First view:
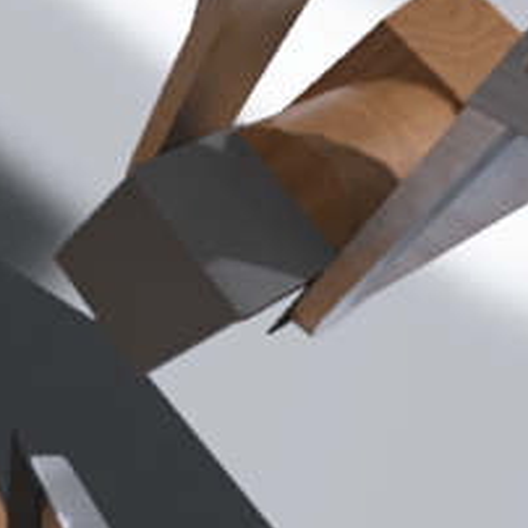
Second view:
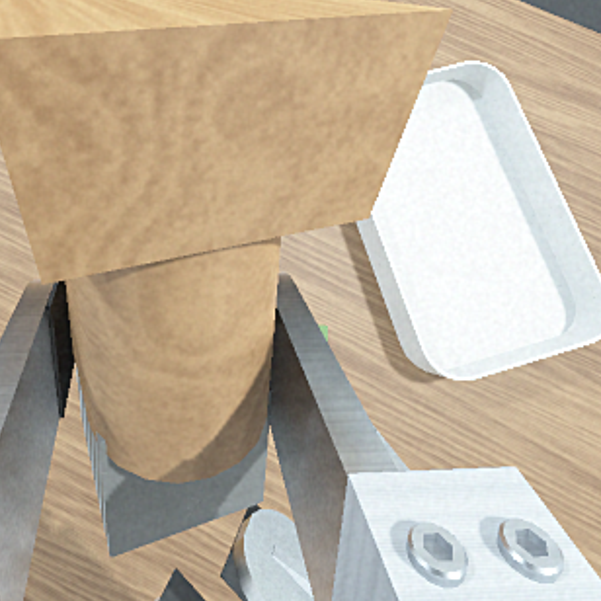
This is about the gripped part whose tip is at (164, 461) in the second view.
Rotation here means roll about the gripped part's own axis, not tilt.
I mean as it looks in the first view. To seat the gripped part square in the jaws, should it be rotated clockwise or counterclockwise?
counterclockwise

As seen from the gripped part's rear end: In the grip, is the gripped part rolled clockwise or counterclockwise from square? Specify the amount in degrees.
17° counterclockwise

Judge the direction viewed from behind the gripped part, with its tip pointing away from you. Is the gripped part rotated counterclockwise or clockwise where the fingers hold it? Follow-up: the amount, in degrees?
17° counterclockwise

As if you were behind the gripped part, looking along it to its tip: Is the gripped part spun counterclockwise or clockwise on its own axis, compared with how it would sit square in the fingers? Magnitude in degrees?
17° counterclockwise

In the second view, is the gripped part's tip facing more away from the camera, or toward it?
away
